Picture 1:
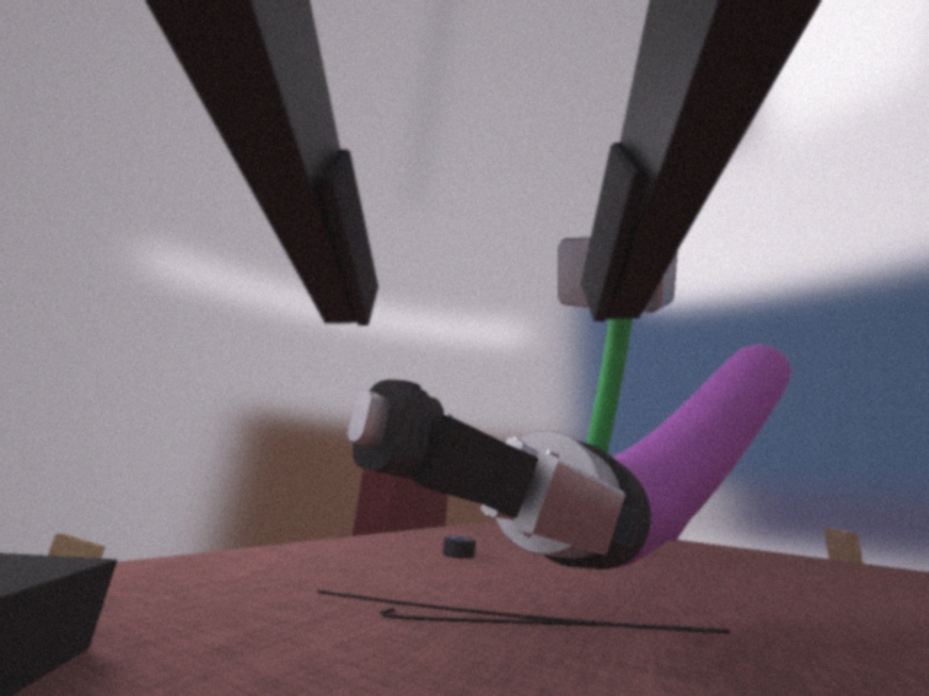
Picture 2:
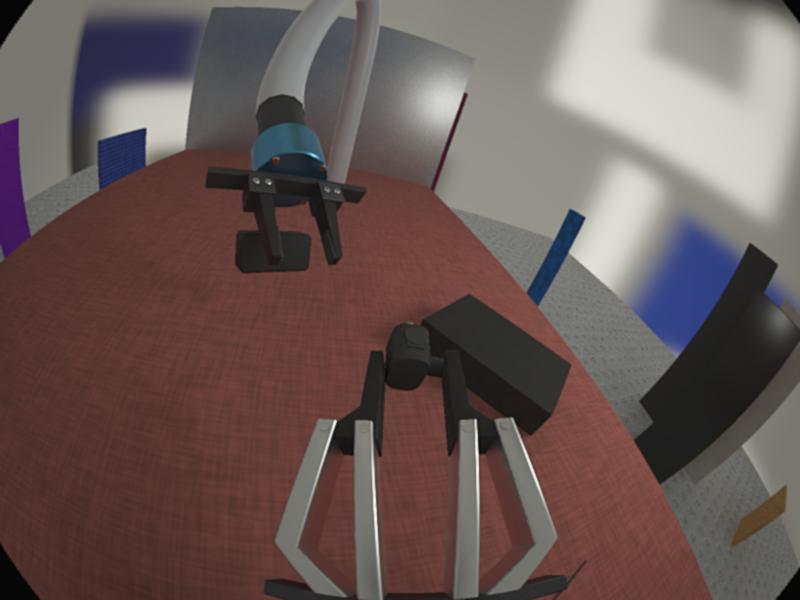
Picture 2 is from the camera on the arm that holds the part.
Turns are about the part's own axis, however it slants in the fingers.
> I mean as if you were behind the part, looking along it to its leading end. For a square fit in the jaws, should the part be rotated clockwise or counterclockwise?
Counterclockwise
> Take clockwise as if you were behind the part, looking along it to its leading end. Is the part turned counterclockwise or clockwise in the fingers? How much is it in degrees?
Clockwise, 17°
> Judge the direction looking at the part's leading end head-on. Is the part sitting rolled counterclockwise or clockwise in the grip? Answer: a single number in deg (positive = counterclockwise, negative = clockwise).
+17
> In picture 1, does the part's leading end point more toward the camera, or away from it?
Toward
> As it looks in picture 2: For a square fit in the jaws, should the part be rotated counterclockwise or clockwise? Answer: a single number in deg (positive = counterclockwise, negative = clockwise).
+17
